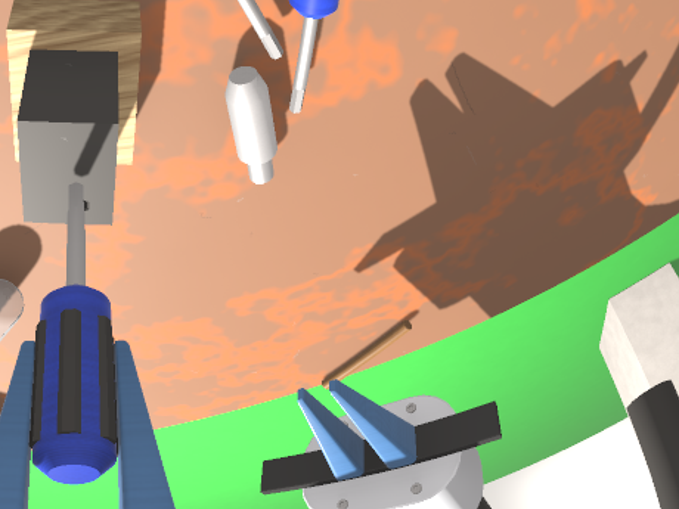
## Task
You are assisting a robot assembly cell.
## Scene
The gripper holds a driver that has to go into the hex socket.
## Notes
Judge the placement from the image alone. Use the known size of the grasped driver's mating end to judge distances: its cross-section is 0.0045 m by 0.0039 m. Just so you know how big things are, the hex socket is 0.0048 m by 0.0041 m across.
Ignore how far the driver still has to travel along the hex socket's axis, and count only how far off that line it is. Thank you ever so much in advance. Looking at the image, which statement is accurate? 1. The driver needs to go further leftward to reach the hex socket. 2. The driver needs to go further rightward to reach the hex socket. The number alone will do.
2
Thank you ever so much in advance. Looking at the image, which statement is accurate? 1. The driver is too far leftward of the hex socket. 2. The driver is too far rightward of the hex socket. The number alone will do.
1
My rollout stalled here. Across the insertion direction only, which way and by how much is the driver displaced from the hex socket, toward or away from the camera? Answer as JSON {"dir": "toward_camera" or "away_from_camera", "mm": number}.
{"dir": "toward_camera", "mm": 9.6}
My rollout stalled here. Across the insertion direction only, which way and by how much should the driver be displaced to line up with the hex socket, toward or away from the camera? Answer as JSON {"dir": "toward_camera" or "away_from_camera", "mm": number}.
{"dir": "away_from_camera", "mm": 9.6}
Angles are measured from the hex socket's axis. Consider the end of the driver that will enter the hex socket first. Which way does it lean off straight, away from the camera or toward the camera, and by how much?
Away from the camera, 5°
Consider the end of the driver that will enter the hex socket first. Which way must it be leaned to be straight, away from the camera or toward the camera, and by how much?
Toward the camera, 5°
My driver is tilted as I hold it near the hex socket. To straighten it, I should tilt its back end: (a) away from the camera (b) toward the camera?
a
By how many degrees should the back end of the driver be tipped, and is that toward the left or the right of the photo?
3°, toward the left.
